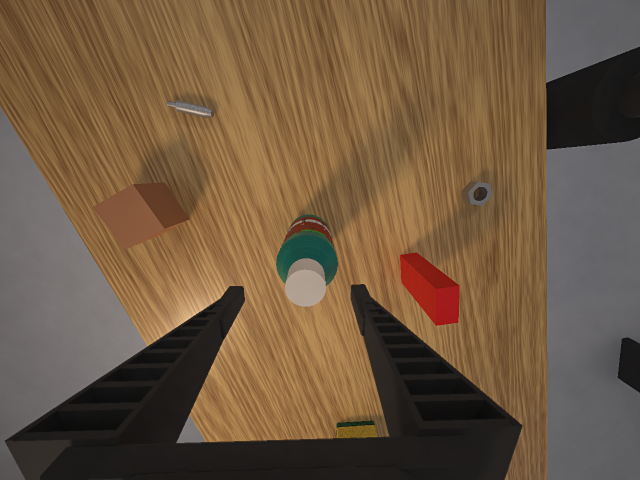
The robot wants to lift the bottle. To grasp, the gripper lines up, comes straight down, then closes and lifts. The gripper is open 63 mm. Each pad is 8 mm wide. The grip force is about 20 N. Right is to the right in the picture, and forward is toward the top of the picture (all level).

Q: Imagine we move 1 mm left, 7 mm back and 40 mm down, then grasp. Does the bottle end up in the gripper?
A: Yes.

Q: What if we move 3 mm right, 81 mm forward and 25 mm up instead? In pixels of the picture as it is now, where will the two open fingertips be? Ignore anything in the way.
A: [214, 138] and [375, 139]

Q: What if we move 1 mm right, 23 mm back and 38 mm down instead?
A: [262, 295] and [342, 294]

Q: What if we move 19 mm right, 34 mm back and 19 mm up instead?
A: [275, 364] and [388, 361]

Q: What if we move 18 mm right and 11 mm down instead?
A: [278, 284] and [375, 283]

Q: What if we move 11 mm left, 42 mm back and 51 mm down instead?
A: [253, 308] and [327, 307]

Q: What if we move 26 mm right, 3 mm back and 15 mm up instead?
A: [285, 312] and [401, 311]

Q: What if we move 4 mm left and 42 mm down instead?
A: [254, 266] and [336, 265]
